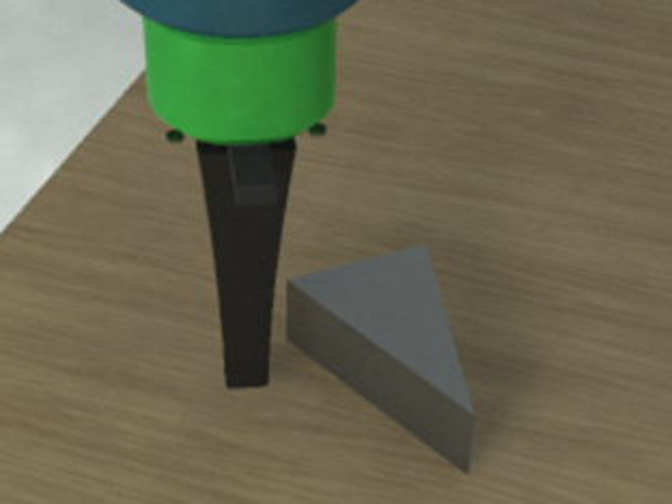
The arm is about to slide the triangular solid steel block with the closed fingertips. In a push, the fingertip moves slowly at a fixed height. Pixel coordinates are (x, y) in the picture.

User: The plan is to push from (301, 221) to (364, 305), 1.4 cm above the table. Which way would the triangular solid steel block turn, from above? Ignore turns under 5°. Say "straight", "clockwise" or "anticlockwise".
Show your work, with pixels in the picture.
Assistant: In the picture, it goes mostly down.
The center of mass is at (391, 340).
The push's line passes through the center of mass.
Pushing down, through the center of mass, slides it with almost no turn.
Answer: straight
